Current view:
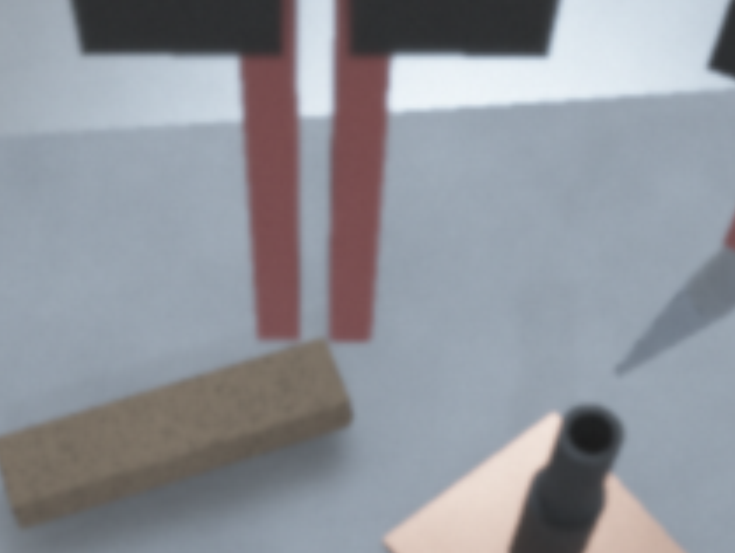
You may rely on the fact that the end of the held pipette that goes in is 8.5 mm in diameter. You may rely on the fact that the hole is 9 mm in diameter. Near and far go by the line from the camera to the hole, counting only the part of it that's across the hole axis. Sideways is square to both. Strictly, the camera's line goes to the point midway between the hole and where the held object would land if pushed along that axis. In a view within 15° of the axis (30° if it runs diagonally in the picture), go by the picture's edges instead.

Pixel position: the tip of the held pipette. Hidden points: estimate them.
x=617, y=372
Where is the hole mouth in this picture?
x=591, y=433
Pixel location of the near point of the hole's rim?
x=583, y=453
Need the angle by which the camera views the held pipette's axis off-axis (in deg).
45.7°
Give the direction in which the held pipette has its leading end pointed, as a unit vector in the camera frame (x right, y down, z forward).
[-0.40, 0.31, 0.86]
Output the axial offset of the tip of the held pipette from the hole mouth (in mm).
11.4 mm
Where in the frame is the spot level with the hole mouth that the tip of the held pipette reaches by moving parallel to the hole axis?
x=606, y=402
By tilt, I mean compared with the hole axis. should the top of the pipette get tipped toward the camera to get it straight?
yes
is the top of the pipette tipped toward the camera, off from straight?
no
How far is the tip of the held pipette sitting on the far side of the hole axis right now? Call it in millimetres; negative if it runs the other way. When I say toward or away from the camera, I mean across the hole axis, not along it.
+7.2
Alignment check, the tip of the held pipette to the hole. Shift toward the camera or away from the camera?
Toward
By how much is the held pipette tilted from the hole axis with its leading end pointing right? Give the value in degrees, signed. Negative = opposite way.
-20.5
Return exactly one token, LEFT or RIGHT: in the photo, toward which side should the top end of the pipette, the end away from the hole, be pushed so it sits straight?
LEFT
